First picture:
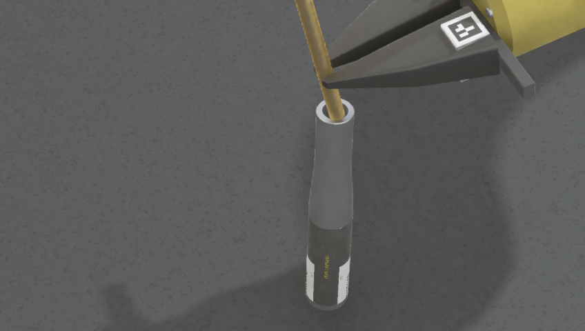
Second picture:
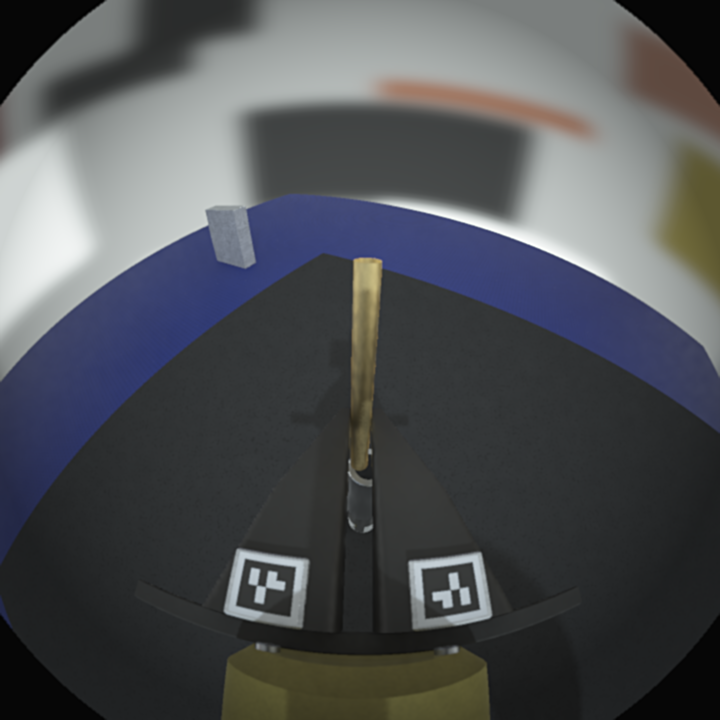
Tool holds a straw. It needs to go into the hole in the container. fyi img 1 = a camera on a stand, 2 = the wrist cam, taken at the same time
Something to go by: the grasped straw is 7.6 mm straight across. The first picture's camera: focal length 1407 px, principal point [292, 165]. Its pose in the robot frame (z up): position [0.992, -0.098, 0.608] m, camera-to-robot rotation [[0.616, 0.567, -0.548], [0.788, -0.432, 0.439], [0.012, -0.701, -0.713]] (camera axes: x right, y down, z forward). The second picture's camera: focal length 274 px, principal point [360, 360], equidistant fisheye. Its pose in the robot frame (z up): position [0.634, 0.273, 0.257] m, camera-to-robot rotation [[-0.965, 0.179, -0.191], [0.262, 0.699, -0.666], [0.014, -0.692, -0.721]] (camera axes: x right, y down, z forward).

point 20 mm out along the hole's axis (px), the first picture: [336, 79]
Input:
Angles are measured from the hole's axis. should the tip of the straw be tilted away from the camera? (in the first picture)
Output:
no
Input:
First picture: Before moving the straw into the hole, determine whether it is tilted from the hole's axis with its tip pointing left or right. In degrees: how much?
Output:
right, 12.8°
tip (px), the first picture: [337, 114]
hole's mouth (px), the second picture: [368, 466]
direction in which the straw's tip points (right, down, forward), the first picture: [0.22, 0.63, 0.75]
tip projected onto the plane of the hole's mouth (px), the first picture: [337, 116]
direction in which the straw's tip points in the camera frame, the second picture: [-0.03, 0.84, 0.53]
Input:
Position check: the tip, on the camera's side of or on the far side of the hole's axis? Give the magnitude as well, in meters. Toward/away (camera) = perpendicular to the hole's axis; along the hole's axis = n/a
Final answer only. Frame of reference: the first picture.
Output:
camera's side, 0.004 m
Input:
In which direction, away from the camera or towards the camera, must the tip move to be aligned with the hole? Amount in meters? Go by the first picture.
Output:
away, 0.004 m
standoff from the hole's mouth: 0.001 m
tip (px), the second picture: [358, 463]
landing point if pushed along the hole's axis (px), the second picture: [358, 464]
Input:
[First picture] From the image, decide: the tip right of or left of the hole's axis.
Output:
right
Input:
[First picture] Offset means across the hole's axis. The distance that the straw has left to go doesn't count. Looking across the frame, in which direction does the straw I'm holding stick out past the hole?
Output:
To the right.
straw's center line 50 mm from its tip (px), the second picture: [363, 371]
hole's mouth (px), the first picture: [335, 110]
